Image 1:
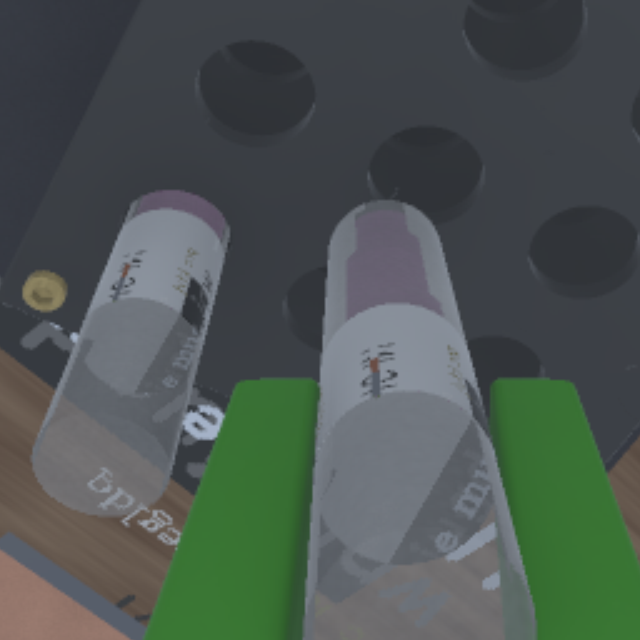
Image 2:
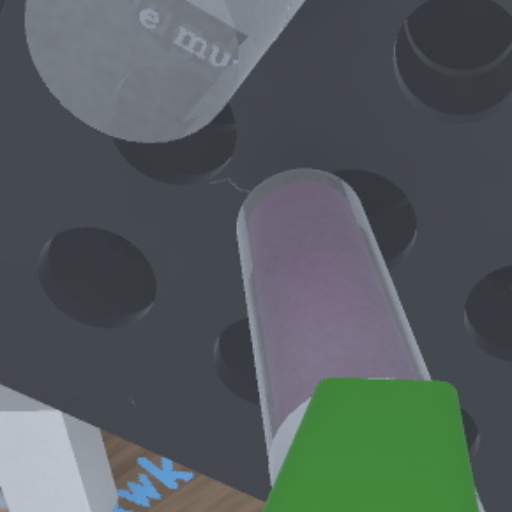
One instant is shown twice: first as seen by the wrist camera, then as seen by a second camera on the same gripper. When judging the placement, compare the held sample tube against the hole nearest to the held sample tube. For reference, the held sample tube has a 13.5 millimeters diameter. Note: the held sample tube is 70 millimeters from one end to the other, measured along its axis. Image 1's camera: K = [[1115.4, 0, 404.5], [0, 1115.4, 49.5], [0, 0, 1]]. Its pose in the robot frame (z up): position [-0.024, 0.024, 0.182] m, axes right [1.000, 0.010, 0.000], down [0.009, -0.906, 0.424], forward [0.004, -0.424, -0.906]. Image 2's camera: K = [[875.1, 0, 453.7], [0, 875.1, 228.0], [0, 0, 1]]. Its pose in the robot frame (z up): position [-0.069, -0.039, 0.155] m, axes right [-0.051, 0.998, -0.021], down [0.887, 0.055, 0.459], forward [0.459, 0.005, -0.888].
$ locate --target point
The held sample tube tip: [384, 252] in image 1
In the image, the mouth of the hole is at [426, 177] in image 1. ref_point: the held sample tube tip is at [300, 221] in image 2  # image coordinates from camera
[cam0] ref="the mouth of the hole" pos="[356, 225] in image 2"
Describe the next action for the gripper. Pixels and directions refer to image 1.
Tilt the held sample tube's tail end 3° left and 17° away from the camera, pivoting on its tip. Shift the held sample tube 5 mm right and 5 mm towards the camera. Then push it straight in.
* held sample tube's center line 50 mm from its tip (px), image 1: [404, 460]
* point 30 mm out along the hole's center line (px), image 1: [431, 332]
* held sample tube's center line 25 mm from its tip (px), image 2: [338, 365]
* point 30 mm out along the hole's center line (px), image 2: [315, 378]
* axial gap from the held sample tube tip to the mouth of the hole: 9 mm
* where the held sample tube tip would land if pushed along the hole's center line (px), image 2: [314, 185]
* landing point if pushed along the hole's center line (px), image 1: [386, 209]
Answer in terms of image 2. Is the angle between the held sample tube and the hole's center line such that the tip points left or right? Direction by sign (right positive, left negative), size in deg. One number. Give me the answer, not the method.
-17
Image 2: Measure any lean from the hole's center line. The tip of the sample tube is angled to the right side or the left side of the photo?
It is angled to the left side.
